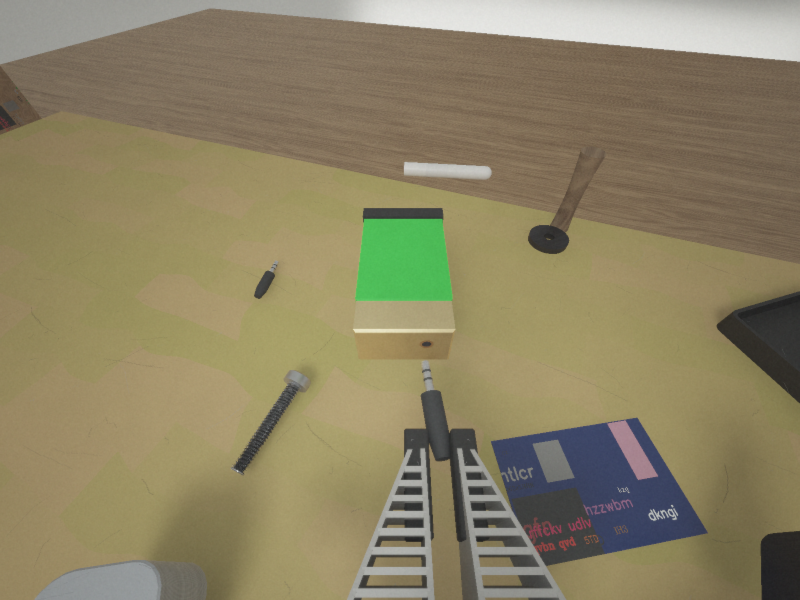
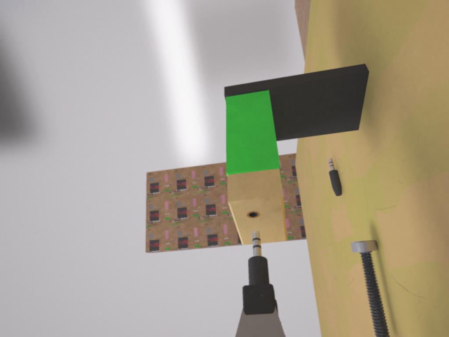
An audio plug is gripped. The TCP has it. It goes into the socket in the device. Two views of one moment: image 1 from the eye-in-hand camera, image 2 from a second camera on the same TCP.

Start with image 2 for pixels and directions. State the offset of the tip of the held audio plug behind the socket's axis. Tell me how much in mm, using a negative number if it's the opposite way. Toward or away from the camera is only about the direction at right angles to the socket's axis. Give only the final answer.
1.1
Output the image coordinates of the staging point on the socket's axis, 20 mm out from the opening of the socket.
(256, 257)
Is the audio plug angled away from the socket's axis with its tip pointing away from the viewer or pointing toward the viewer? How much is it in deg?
Away, 7°
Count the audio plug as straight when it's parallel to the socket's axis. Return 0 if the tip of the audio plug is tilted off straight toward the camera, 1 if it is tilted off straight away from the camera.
1
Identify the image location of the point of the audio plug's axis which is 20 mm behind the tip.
(258, 274)
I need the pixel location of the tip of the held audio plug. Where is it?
(255, 231)
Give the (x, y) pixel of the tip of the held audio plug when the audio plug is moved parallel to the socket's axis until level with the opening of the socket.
(254, 215)
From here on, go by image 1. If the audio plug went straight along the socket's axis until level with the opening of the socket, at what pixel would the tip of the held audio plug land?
(423, 344)
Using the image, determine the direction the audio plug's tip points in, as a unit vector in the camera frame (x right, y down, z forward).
[-0.12, -0.76, 0.63]
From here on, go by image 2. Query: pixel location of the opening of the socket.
(253, 214)
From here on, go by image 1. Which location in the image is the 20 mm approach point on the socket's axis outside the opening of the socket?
(429, 389)
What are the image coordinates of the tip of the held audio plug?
(424, 361)
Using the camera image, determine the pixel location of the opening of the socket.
(426, 344)
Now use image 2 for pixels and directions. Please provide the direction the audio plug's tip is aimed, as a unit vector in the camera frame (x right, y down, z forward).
[0.02, -0.69, 0.72]
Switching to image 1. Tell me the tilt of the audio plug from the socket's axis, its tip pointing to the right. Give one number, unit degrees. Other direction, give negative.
-7
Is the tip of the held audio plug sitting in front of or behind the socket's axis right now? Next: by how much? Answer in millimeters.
Behind, 0.4 mm
